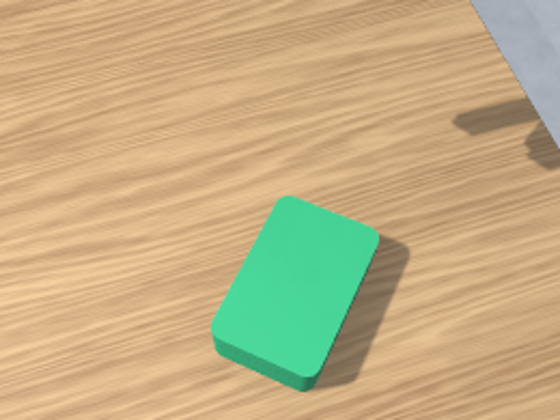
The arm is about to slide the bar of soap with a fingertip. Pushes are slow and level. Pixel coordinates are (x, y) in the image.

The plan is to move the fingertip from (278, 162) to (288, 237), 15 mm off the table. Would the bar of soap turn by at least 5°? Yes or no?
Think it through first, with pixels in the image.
In the image, it goes mostly down.
The center of mass is at (295, 292).
The push's line passes through the center of mass.
Pushing down, through the center of mass, slides it with almost no turn.
Answer: No
